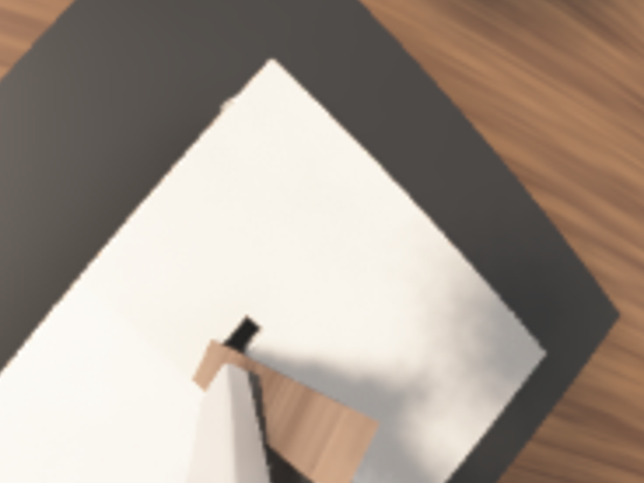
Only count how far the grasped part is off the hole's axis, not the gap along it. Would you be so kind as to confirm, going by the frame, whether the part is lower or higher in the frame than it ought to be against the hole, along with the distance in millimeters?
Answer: Lower, 4.9 mm
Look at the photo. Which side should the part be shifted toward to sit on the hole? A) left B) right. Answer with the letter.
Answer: B
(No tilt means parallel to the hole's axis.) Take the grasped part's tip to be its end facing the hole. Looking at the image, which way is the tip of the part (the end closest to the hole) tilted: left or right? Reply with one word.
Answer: right
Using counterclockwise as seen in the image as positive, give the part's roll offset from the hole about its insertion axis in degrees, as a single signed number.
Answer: 13.9
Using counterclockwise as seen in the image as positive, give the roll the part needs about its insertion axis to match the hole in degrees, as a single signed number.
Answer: -13.9
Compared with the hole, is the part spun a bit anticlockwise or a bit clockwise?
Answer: anticlockwise
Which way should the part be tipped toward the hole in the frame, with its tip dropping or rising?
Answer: rising
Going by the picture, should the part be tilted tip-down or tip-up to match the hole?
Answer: tip-up
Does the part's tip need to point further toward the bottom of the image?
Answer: No
